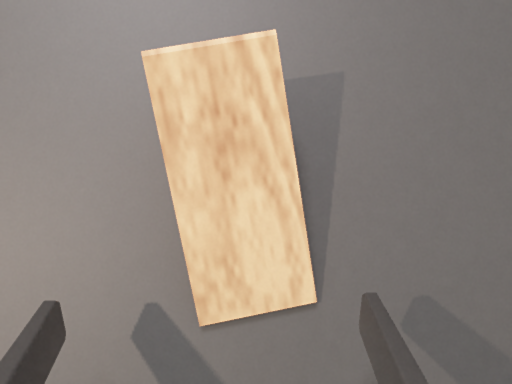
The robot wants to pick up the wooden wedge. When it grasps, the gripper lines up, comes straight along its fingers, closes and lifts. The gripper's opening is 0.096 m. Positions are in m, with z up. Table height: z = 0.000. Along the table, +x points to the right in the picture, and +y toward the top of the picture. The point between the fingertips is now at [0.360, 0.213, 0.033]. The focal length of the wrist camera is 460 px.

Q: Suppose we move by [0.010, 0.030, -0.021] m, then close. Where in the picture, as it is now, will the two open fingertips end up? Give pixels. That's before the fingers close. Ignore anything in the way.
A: [118, 232] and [369, 227]

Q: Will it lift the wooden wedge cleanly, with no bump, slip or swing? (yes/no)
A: yes
